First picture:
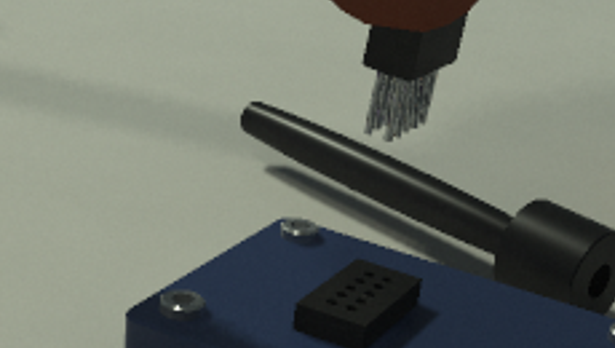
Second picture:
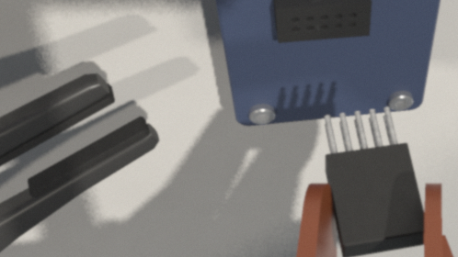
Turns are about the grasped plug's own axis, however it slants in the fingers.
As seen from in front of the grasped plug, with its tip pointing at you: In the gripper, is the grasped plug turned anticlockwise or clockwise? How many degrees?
7° anticlockwise
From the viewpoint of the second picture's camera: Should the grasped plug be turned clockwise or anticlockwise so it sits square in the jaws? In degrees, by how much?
7° anticlockwise
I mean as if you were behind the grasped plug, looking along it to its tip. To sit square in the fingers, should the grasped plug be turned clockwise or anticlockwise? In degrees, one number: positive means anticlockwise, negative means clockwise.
7
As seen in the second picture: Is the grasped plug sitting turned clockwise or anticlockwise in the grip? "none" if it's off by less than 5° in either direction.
clockwise
